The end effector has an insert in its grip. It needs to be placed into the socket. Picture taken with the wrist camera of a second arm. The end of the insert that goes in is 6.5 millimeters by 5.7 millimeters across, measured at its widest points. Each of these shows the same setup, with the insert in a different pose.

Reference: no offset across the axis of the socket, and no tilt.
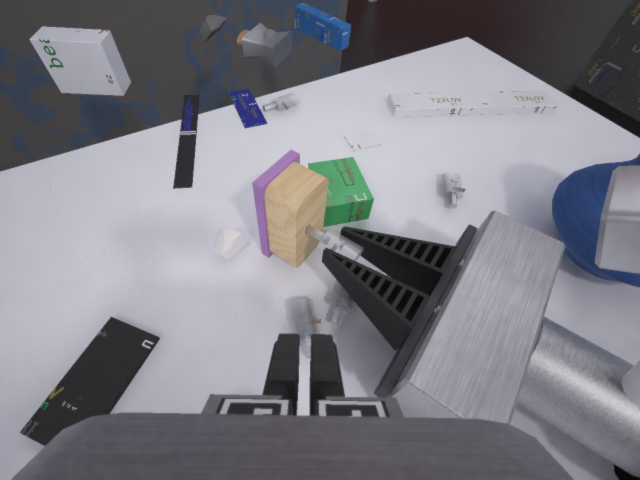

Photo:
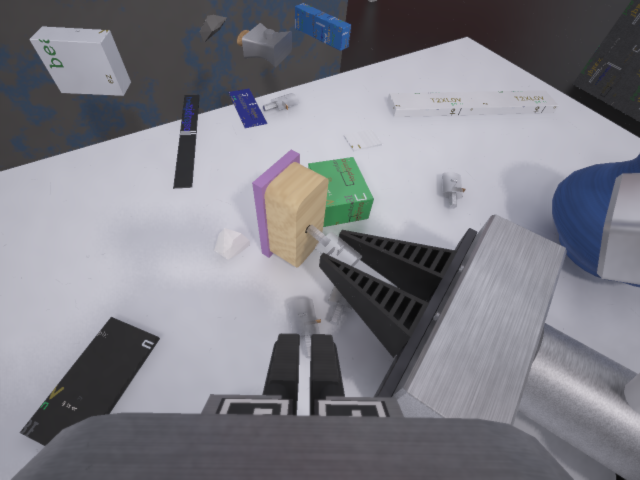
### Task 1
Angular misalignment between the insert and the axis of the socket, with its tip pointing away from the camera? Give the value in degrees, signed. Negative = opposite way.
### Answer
2
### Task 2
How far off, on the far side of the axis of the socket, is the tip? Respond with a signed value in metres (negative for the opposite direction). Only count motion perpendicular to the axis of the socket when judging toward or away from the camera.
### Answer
-0.0016
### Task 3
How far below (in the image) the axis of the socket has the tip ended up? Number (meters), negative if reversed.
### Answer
-0.0010
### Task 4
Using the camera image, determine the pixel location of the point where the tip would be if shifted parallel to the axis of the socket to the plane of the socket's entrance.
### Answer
(308, 227)
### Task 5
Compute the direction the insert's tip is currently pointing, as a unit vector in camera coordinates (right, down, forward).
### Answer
[-0.72, -0.62, 0.30]

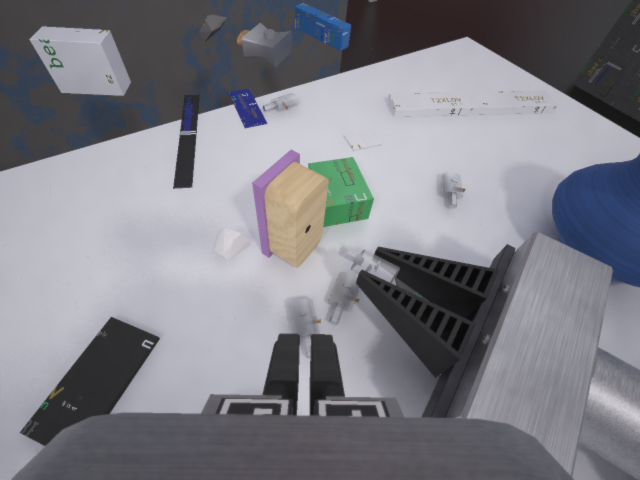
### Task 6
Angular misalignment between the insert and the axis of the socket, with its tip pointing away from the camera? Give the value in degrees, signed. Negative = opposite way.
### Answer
5
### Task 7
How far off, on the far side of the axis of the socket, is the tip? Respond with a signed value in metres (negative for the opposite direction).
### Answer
0.0023
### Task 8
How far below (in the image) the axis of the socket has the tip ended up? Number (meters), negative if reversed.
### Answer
0.0013
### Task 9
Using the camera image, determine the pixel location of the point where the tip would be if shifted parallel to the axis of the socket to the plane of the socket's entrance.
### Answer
(308, 231)
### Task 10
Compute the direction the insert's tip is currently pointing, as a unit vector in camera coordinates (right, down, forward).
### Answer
[-0.82, -0.45, 0.36]
